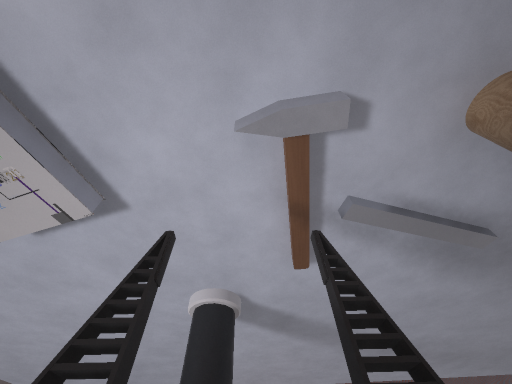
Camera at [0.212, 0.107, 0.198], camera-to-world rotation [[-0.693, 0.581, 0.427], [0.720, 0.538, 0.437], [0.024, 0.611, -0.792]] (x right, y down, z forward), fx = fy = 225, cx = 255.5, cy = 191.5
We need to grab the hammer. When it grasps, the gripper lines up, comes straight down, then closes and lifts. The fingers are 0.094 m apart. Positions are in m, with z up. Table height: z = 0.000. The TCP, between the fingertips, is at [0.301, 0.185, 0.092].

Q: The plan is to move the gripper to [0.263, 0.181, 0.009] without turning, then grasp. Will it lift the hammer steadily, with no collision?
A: Yes.
